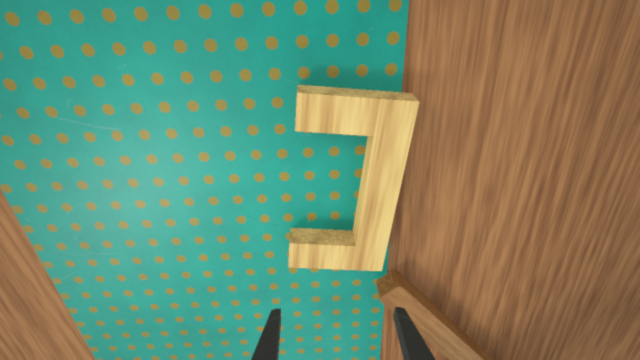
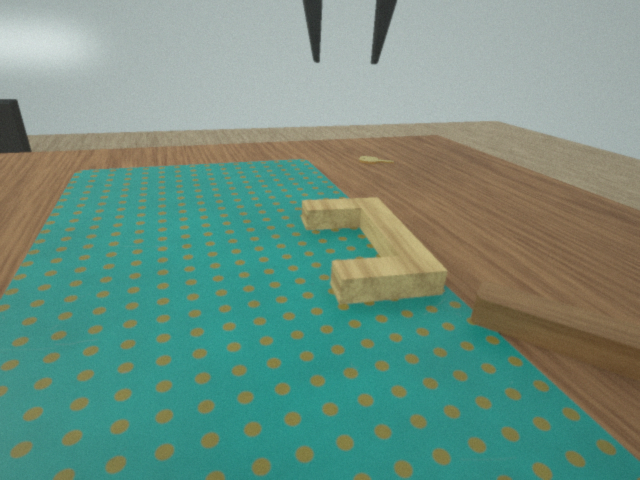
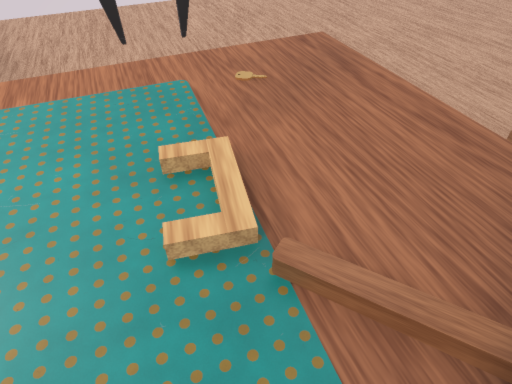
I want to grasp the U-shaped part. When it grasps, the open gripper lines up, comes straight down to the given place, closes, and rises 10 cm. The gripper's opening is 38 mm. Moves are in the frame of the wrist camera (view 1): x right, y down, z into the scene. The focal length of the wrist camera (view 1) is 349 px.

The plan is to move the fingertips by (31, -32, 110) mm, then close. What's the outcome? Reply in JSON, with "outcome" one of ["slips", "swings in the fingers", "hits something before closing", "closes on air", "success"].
{"outcome": "closes on air"}

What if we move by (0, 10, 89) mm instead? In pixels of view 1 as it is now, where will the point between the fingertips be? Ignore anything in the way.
(330, 271)

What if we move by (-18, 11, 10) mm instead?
(288, 332)

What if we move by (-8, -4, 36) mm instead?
(314, 271)

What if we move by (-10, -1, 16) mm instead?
(309, 294)
